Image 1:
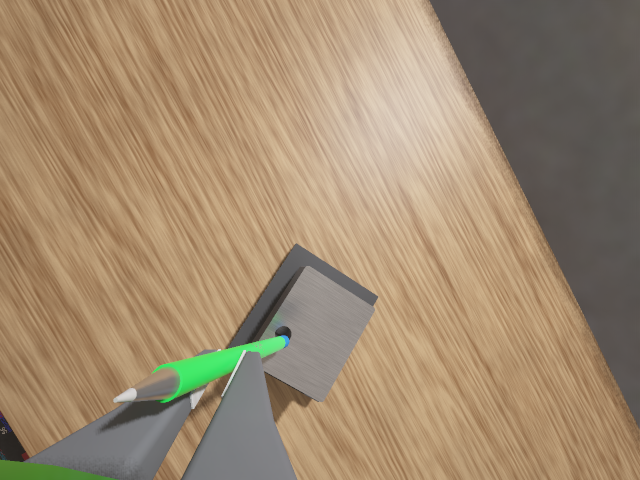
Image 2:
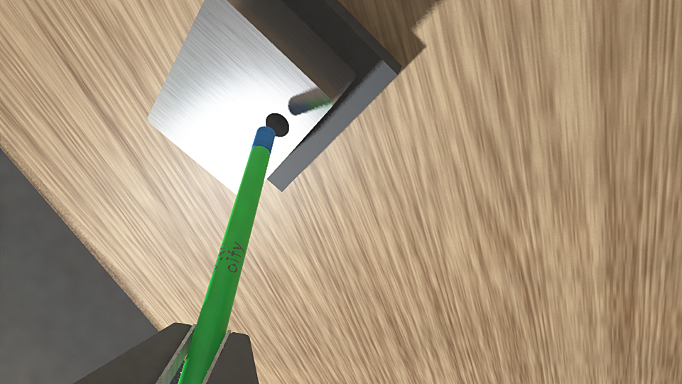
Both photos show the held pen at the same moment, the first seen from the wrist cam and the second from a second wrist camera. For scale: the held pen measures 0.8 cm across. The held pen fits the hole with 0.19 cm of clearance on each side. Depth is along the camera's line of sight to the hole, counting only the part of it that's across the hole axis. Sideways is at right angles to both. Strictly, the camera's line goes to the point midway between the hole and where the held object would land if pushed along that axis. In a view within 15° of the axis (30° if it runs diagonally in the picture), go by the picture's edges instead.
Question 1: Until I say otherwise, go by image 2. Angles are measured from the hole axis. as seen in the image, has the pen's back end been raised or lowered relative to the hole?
it's been lowered.

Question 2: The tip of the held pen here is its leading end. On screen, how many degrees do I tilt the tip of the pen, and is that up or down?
19°, down

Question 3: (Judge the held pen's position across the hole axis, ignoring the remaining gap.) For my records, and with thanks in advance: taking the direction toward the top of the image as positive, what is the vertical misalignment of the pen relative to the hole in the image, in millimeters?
+1 mm

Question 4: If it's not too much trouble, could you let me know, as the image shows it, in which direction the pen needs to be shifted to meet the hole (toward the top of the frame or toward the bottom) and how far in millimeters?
Toward the bottom of the frame, 1 mm

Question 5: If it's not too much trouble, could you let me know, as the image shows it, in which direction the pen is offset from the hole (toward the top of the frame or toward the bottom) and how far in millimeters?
Toward the top of the frame, 1 mm

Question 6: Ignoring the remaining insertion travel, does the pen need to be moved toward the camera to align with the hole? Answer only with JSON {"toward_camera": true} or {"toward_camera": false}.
{"toward_camera": false}

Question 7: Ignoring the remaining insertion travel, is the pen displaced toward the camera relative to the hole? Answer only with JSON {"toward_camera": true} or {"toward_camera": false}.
{"toward_camera": true}
